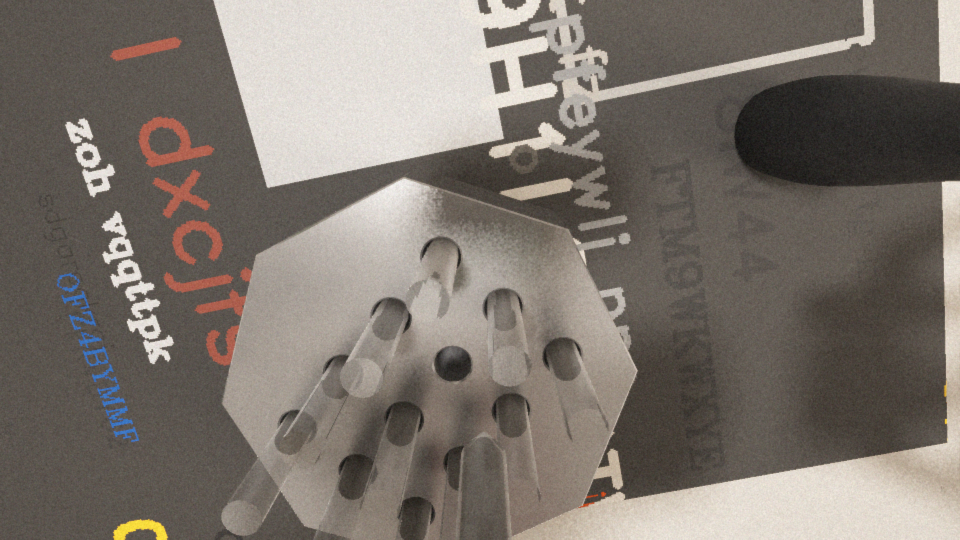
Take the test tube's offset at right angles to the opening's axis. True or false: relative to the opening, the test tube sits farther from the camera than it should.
False
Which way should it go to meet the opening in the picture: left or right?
Left
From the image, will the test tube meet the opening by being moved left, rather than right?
Yes
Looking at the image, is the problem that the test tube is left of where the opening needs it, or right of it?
It's right of it.
